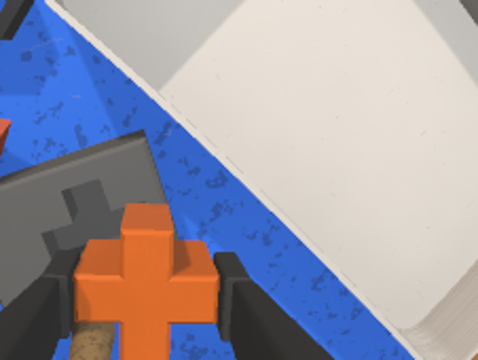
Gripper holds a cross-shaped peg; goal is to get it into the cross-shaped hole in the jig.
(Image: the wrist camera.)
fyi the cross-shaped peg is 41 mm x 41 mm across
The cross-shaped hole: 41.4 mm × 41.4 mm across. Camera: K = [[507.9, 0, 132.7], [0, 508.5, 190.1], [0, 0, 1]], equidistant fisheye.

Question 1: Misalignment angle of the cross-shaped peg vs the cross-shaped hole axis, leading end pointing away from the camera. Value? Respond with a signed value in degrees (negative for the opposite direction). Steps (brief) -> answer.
If it were straight, the cross-shaped peg would be seen about 22° from end-on
It's seen about 17° from end-on
Its tail end leans 22 - 17 = 5° nearer to the camera, so its leading end points further from the camera
So: 5
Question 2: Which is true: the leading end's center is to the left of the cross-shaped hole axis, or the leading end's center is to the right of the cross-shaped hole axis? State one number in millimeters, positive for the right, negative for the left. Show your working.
Leading end at (146, 259), cross-shaped hole at (98, 235)
Gap along the axis ≈ 9.5 mm
Pushed straight in, it lands at (145, 249)
Its miss has a component of 48.2 px to the right
Scale that way ≈ 2.65 px/mm
Offset = 48.2 / 2.65 = 18.2 mm
So: 18.2
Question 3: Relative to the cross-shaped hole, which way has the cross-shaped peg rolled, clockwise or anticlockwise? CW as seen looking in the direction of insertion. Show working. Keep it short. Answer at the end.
Across its leading end, its midline runs from (93, 257) to (199, 259)
Matched to the cross-shaped hole, that would run from (96, 274) to (197, 243)
So it's rolled about 19° clockwise
So: clockwise
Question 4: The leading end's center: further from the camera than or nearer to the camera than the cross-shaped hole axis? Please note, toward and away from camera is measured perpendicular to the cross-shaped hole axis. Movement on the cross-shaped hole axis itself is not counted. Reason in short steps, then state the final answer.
Leading end at (146, 259), cross-shaped hole at (98, 235)
Gap along the axis ≈ 9.5 mm
Pushed straight in, it lands at (145, 249)
Its miss has a component of 11.1 px further from the camera
Scale that way ≈ 2.49 px/mm
Offset = 11.1 / 2.49 = 4.5 mm
So: further
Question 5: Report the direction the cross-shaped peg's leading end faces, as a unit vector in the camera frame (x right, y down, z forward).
[0.03, -0.15, 0.99]
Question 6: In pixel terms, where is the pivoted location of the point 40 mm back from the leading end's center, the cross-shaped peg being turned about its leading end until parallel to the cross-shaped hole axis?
(149, 309)
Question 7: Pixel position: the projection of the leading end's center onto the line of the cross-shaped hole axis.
(96, 244)
